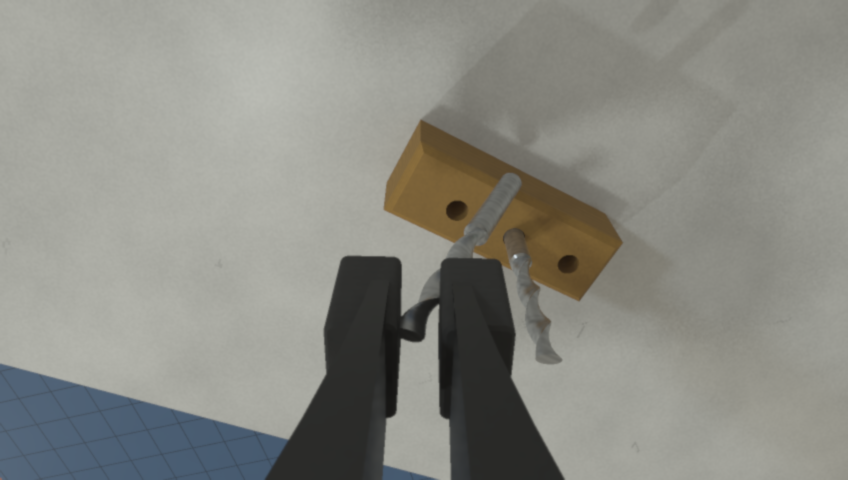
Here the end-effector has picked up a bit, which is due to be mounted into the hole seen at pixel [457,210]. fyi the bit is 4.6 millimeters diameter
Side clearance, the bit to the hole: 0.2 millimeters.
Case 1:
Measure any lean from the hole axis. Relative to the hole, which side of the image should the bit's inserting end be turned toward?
Left

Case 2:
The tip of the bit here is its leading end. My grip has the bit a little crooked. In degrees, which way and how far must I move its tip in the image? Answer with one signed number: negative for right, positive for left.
21°

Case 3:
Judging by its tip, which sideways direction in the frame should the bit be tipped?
Left

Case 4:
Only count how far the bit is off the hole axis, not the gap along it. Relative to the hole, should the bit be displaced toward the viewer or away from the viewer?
Away from the viewer

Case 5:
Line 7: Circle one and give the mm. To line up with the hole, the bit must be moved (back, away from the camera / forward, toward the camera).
Back, away from the camera, 4 mm

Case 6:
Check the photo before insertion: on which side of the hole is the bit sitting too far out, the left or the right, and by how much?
The right, 13 mm

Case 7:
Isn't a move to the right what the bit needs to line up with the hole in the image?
No

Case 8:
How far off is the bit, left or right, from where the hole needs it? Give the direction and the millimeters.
13 mm right
